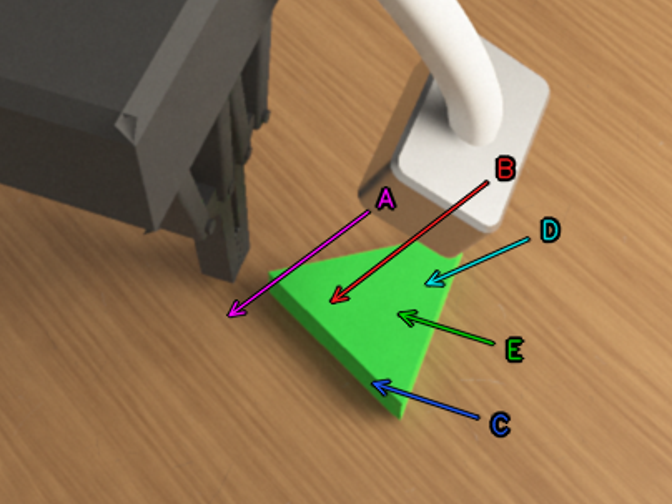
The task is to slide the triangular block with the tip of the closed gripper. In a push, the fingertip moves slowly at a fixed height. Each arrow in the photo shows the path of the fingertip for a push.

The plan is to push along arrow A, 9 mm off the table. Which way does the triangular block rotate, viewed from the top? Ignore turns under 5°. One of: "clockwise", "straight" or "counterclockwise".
counterclockwise
